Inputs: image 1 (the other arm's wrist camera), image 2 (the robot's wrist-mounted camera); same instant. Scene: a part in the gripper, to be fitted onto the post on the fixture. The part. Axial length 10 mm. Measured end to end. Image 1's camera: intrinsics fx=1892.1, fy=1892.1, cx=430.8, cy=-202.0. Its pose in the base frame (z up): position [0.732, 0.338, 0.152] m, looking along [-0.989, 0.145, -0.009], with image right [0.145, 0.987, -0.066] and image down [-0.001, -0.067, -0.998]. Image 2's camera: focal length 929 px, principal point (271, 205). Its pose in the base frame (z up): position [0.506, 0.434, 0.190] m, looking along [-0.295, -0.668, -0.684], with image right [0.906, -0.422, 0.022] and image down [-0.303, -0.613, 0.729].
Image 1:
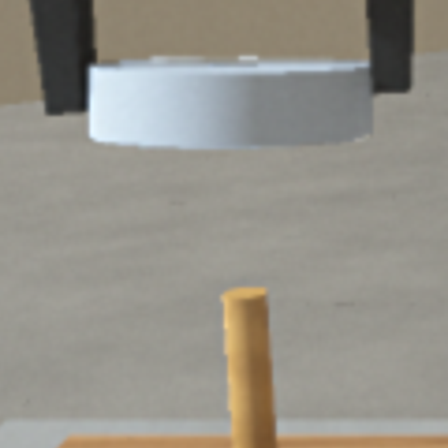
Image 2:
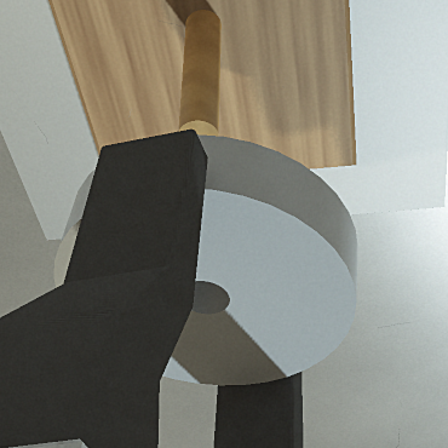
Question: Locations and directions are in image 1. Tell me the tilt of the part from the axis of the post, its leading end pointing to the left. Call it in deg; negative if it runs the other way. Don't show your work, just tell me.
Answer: 4
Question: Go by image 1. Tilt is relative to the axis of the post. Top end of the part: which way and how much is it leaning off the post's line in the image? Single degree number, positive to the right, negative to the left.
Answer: 4°
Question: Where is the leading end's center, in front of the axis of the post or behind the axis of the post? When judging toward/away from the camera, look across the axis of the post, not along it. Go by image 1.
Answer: In front
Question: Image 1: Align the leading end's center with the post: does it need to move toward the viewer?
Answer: No
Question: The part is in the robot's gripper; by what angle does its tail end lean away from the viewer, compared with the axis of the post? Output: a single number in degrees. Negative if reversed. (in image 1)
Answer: 5
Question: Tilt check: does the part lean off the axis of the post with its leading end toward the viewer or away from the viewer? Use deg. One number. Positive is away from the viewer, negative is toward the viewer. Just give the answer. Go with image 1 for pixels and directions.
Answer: -5
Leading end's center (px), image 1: (232, 134)
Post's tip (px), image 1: (244, 292)
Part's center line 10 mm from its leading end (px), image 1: (233, 64)
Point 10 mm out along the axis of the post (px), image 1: (240, 224)
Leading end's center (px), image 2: (214, 243)
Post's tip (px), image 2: (198, 135)
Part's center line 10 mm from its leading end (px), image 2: (204, 297)
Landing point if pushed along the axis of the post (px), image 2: (217, 130)
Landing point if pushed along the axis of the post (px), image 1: (243, 298)
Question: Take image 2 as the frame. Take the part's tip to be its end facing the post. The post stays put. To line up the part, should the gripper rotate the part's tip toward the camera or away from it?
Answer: Rotate the tip 2° toward the camera.
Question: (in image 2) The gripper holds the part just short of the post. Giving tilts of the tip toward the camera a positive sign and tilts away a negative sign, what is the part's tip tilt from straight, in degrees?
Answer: -2°
